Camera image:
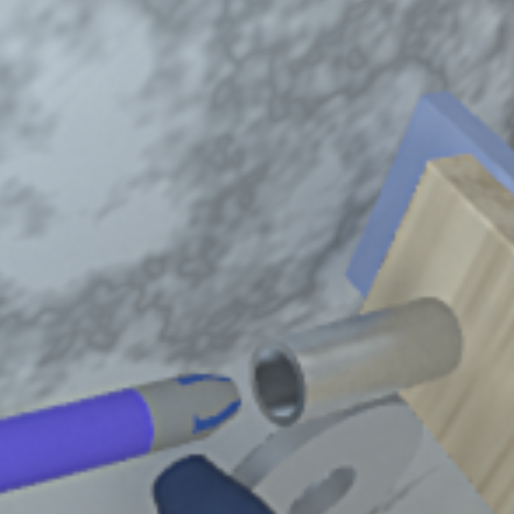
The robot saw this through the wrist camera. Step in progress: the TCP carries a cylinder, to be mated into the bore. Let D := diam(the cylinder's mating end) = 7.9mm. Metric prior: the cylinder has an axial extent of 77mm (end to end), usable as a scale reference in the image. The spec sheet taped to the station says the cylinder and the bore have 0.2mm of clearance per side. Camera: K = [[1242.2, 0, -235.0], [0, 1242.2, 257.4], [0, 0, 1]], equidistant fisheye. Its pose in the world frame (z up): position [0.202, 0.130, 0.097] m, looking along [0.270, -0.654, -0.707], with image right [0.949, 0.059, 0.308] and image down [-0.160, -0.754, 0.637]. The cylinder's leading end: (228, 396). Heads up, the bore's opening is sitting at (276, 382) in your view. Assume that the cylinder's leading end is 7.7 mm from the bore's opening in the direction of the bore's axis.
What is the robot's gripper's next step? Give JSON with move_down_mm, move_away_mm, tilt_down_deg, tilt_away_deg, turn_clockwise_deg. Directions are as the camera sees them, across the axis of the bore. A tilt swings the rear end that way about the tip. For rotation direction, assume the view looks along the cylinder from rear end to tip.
{"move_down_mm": -0.1, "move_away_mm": 0.0, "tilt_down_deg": 0, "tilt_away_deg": 0, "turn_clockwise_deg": 0}
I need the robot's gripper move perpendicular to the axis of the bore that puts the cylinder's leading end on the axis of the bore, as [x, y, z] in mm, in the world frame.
[0.0, 0.0, -0.1]
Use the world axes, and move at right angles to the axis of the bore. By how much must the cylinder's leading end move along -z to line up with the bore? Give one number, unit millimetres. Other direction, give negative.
+0.1
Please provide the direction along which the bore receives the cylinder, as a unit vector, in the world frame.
[1.00, 0.00, 0.00]
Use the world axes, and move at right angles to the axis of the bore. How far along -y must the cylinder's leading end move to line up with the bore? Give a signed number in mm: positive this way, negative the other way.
0.0
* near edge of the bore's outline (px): (297, 377)
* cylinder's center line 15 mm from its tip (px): (124, 424)
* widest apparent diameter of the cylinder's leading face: 41 px
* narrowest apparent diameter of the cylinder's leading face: 23 px
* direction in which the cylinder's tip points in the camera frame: [0.95, -0.16, 0.27]
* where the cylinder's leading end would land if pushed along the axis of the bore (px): (277, 383)
